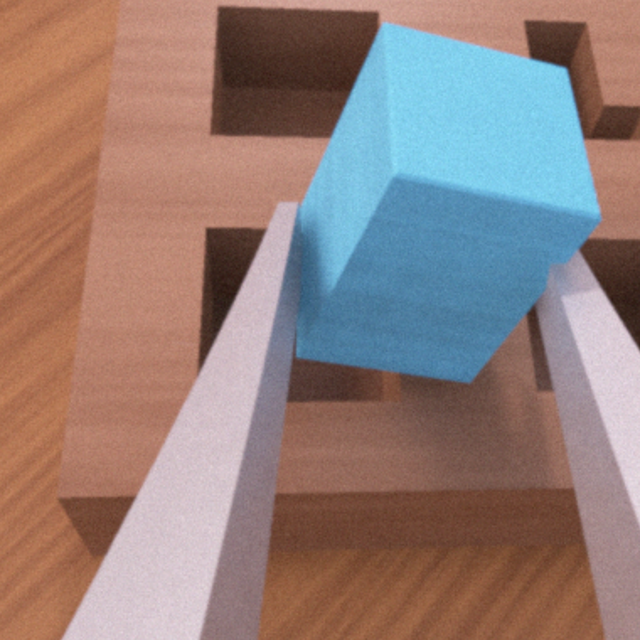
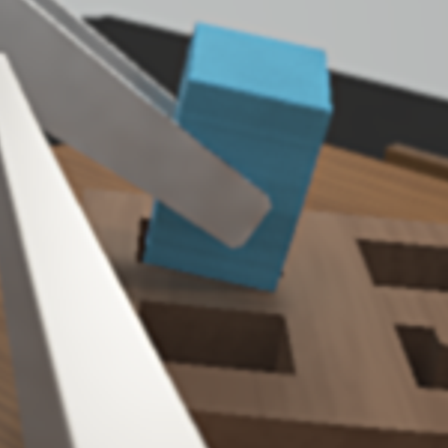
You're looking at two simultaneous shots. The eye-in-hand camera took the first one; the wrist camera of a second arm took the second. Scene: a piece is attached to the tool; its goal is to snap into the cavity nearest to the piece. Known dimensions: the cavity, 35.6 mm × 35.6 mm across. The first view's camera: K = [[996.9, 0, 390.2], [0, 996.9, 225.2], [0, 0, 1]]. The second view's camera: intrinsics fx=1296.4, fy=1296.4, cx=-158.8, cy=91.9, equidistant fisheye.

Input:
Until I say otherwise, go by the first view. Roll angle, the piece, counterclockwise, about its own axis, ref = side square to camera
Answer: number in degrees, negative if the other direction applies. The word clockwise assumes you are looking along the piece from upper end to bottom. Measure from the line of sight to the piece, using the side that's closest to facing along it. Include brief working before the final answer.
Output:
Across its bottom, its midline runs from (299, 282) to (457, 309)
Square to the camera, that would run from (308, 253) to (452, 340)
So it's rolled about 27° counterclockwise
Answer: 27

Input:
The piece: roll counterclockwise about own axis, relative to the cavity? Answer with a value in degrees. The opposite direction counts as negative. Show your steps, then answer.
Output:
Across its bottom, its midline runs from (299, 282) to (457, 309)
Matched to the cavity, that would run from (299, 284) to (457, 307)
So it's rolled about 2° clockwise
Answer: -2

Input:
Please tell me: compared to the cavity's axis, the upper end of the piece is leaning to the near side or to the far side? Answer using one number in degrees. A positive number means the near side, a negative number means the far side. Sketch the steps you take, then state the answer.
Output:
Bottom at (380, 296)
30 mm back along its center line: (444, 191)
If it were straight, that would be at (398, 204)
The difference has a component of 23.0 px to the far side
At about 5.28 px/mm, that's 23.0 / 5.28 = 4.4 mm
Its upper end leans asin(4.4 / 30) = 8° that way, so its bottom points to the near side
Answer: -8

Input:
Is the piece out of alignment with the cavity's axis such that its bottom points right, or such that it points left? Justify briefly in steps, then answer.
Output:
Bottom at (380, 296)
30 mm back along its center line: (444, 191)
If it were straight, that would be at (398, 204)
The difference has a component of 44.8 px right
At about 6.39 px/mm, that's 44.8 / 6.39 = 7.0 mm
Its upper end leans asin(7.0 / 30) = 13° that way, so its bottom points left
Answer: Left

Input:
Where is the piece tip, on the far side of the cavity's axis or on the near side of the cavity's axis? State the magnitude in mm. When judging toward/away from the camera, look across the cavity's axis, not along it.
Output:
Far side, 1.8 mm
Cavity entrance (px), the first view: (299, 310)
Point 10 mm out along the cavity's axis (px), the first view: (301, 284)
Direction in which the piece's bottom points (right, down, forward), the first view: [-0.34, 0.60, 0.72]
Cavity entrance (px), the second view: (208, 245)
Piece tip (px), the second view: (212, 242)
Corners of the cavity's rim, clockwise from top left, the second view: (139, 216), (273, 230), (283, 277), (135, 261)
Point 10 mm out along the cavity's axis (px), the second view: (213, 207)
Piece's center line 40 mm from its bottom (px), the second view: (253, 93)
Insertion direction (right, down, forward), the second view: [-0.04, 0.97, 0.22]
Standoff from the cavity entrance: 5.7 mm
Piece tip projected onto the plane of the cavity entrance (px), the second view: (209, 264)
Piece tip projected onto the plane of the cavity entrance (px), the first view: (377, 311)
